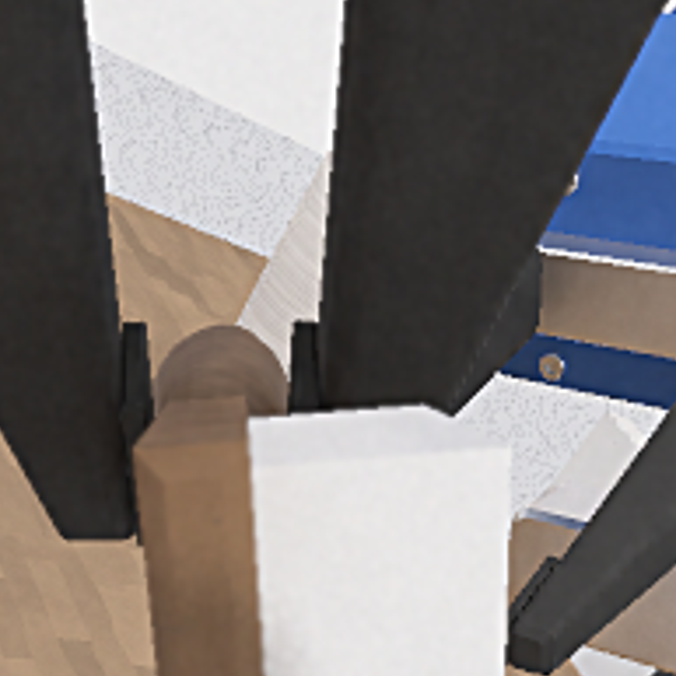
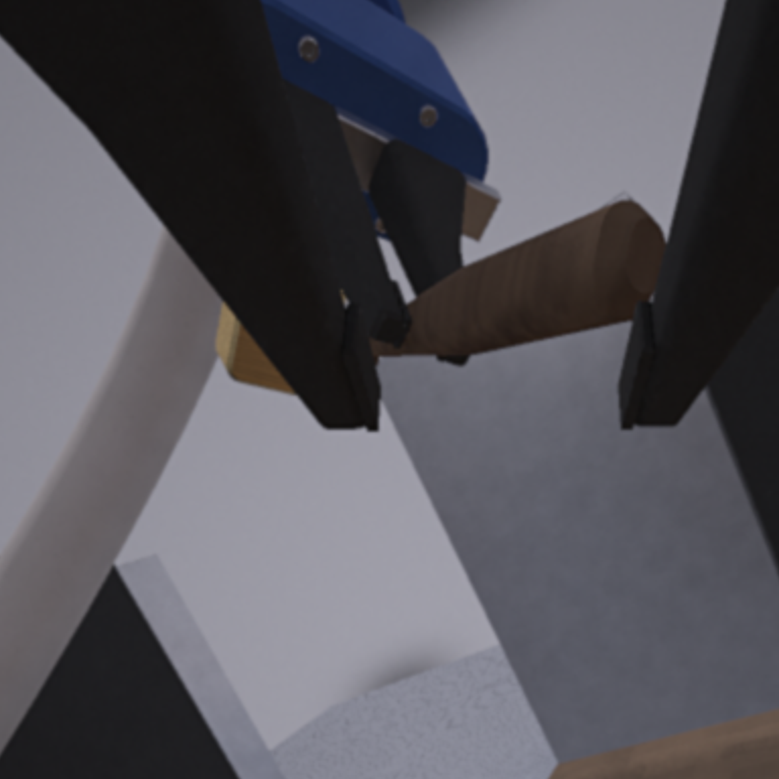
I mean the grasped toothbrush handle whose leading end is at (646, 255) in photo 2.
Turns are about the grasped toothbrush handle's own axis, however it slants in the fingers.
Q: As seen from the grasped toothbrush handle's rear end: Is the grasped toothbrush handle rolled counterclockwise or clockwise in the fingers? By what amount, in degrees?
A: counterclockwise, 4°
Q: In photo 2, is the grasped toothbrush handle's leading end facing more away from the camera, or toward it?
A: toward
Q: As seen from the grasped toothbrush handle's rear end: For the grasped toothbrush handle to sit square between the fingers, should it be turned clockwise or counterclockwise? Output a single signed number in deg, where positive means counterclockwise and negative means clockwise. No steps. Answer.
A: -4
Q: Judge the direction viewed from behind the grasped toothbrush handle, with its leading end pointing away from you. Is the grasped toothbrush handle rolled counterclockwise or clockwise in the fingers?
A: counterclockwise
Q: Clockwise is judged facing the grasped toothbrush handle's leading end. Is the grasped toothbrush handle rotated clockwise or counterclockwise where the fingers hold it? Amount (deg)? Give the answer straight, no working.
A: clockwise, 4°
